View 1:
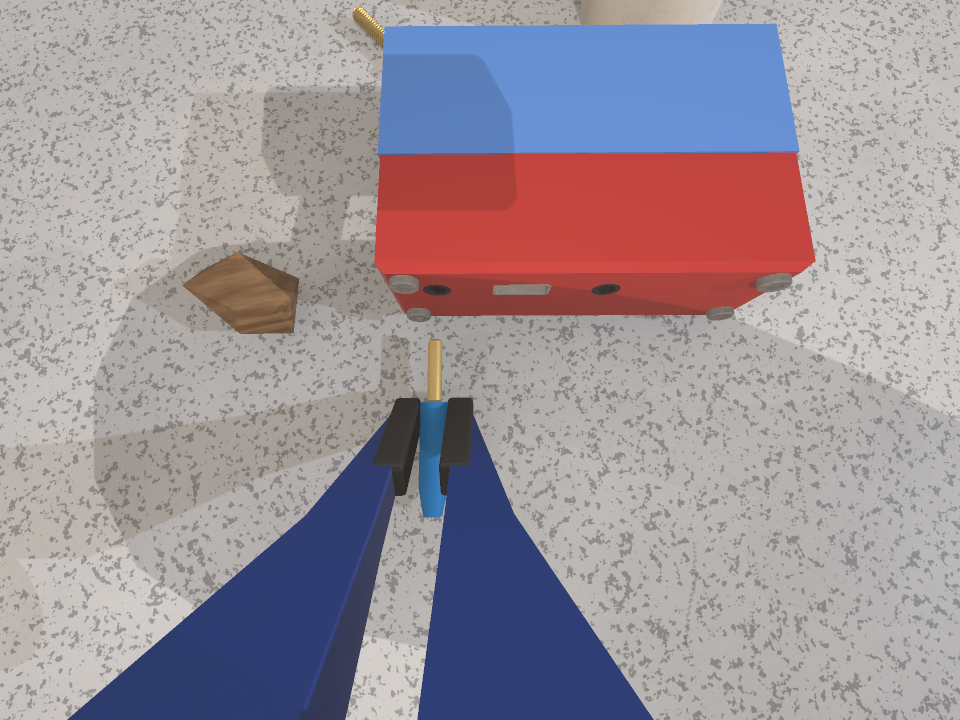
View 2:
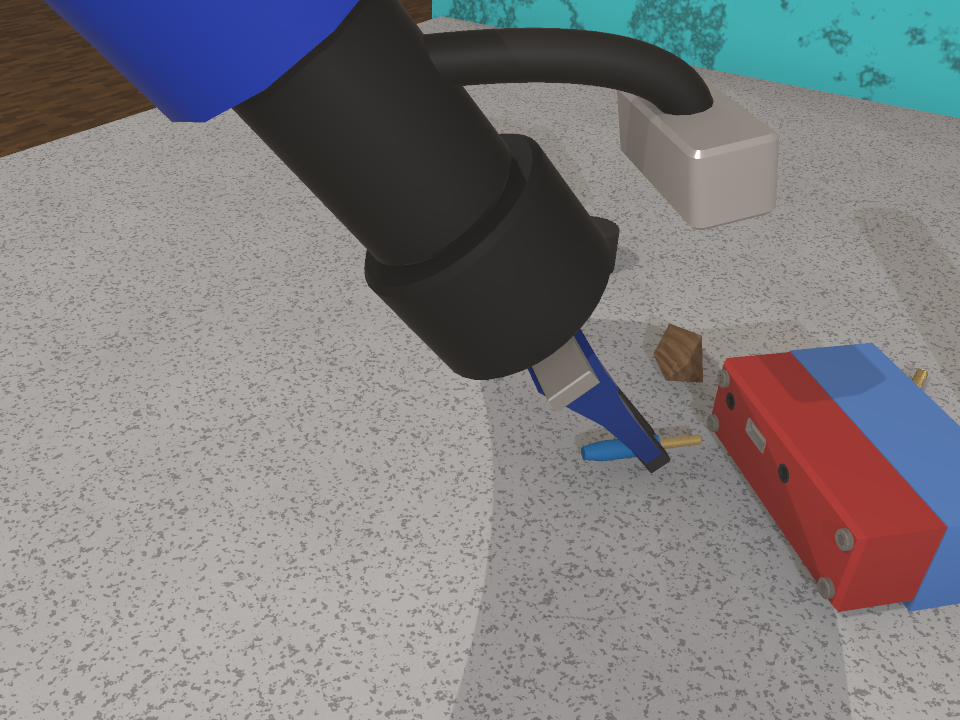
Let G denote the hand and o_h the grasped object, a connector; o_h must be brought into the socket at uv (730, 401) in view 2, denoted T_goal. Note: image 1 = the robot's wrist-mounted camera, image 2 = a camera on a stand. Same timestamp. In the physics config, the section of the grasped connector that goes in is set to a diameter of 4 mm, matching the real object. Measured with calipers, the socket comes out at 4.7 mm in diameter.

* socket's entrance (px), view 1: (437, 290)
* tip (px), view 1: (435, 340)
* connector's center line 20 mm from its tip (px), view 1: (434, 410)
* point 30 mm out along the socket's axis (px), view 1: (434, 414)
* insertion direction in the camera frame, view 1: [0.00, -0.98, 0.20]
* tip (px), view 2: (700, 439)
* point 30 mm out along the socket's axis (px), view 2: (655, 409)
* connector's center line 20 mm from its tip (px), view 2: (652, 445)
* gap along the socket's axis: 0.72 cm
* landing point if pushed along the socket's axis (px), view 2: (717, 437)
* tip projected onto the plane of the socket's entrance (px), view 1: (435, 316)
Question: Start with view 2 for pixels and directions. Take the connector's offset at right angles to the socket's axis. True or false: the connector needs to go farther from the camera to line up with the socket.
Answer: False
